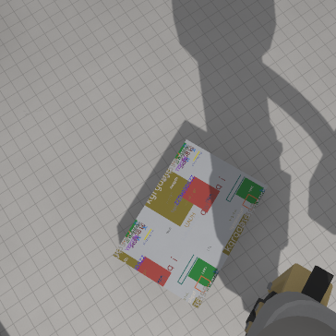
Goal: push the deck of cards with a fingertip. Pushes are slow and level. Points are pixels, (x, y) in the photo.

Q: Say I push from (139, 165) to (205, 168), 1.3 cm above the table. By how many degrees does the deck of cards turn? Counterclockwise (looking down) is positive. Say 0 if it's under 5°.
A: -30
